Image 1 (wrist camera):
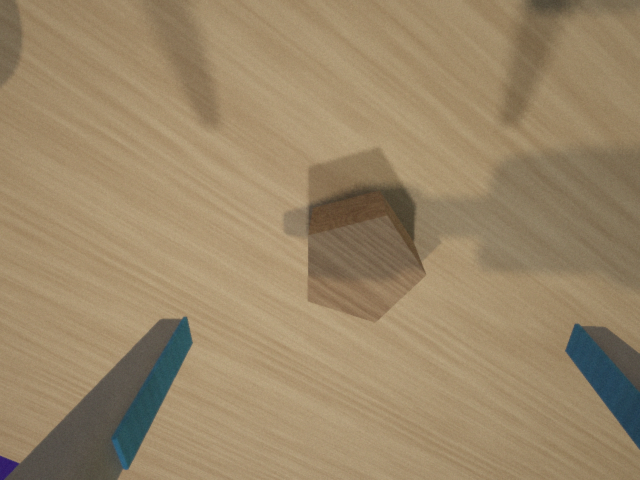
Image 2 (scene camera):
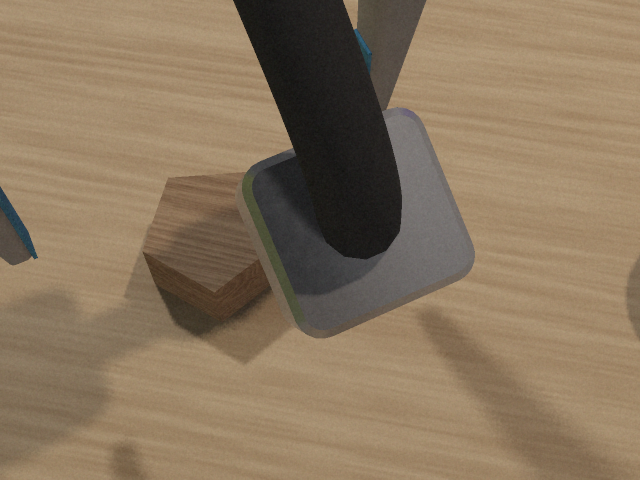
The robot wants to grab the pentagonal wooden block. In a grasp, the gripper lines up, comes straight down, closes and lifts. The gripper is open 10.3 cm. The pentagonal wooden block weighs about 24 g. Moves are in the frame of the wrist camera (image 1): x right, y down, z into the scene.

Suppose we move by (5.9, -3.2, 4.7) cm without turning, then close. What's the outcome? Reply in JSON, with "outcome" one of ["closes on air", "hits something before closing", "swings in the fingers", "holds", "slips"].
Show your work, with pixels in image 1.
Open fingertips: (374, 222) and (639, 223)
Their height above the table: 1.1 cm
Way in: a finger hits the pentagonal wooden block at (376, 229).
Answer: {"outcome": "hits something before closing"}

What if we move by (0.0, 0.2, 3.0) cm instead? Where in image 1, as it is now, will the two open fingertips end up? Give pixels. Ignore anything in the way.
(219, 316) and (511, 321)

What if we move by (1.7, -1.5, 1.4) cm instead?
(258, 270) and (595, 274)

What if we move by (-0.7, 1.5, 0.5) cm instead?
(172, 375) and (533, 385)

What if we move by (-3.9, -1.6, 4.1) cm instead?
(126, 263) and (393, 266)

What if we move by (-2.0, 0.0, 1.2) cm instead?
(140, 320) and (477, 326)

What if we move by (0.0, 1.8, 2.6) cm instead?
(216, 363) and (517, 371)

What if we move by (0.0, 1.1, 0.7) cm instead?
(198, 361) and (553, 370)
